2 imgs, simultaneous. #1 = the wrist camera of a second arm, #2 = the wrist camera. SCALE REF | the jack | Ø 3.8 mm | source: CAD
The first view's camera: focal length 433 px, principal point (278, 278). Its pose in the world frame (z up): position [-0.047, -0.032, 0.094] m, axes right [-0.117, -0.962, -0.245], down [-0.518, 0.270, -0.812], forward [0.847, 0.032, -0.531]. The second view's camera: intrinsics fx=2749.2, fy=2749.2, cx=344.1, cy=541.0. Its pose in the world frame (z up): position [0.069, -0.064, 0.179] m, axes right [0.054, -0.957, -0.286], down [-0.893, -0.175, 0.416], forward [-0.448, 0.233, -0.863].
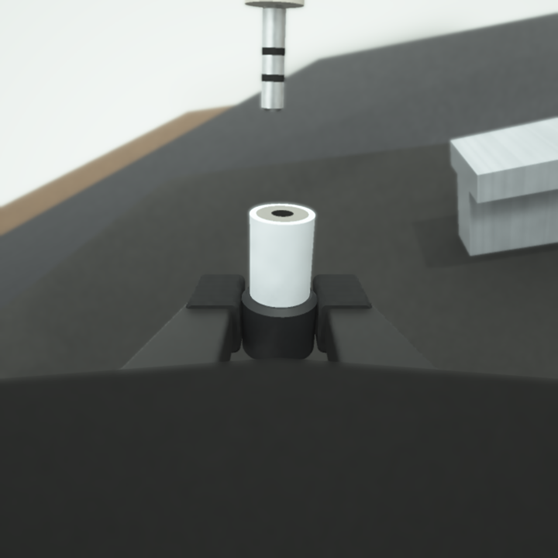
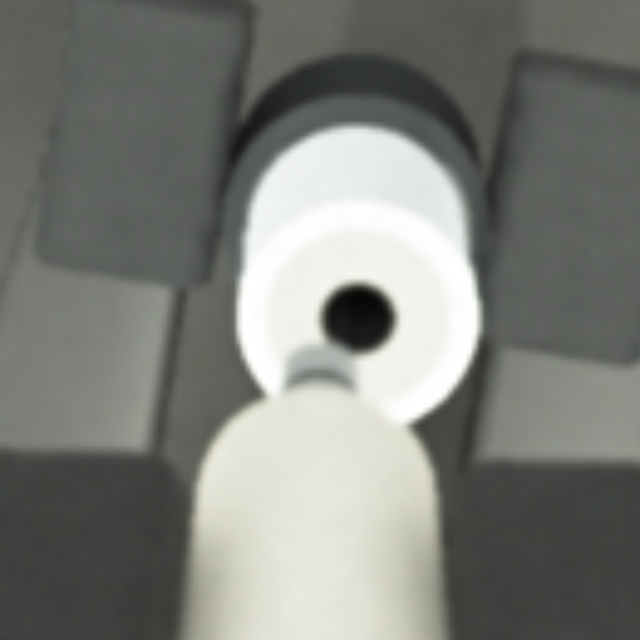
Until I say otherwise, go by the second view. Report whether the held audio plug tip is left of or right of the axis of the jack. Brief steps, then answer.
Leading end at (319, 377), jack at (358, 318)
Gap along the axis ≈ 15.8 mm
Pushed straight in, it lands at (321, 269)
Its miss has a component of 36.5 px left
Scale that way ≈ 21.48 px/mm
Offset = 36.5 / 21.48 = 1.7 mm
Answer: Left

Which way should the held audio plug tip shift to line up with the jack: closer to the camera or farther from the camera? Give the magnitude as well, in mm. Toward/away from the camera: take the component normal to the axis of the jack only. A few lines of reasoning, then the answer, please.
The second view: leading end at (319, 377), jack at (358, 318)
The first view: leading end at (272, 111), jack at (282, 213)
Let g be the gap along the axis, d the offset away from the second view's camera, and s the offset to the right in the second view
s ≈ -1.7 mm
In the second view it looks 2.4 mm out along the axis: 0.3 g + 0.95 d + 0.02 s = 2.4
In the first view it looks 15.7 mm out along the axis: 0.95 g - 0.3 d + 0.06 s = 15.7
Solving: g = 15.9 mm, d = -2.4 mm
Answer: 2.4 mm farther
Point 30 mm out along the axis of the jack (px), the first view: (289, 2)
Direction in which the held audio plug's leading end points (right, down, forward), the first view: [-0.03, 0.89, 0.45]
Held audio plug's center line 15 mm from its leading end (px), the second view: (316, 510)
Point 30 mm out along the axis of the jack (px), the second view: (363, 563)
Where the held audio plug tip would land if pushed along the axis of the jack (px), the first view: (270, 209)
